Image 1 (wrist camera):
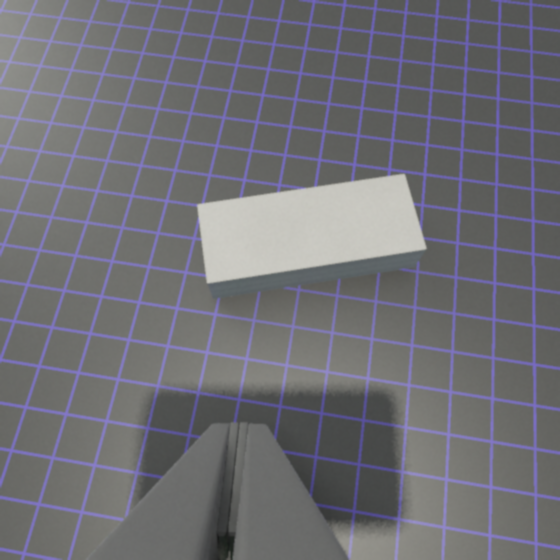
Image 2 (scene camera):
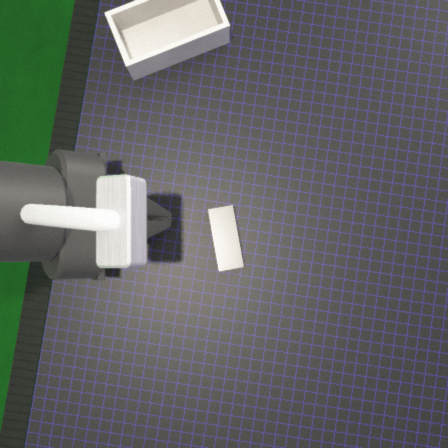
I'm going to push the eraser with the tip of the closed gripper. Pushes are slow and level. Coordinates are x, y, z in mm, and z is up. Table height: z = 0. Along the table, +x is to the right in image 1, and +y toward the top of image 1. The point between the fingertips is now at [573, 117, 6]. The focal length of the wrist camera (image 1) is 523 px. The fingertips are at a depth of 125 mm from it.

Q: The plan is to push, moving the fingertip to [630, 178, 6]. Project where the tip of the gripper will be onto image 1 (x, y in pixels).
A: [450, 205]

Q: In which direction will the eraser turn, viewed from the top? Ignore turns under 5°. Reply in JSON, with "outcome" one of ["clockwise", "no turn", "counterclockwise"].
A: {"outcome": "counterclockwise"}
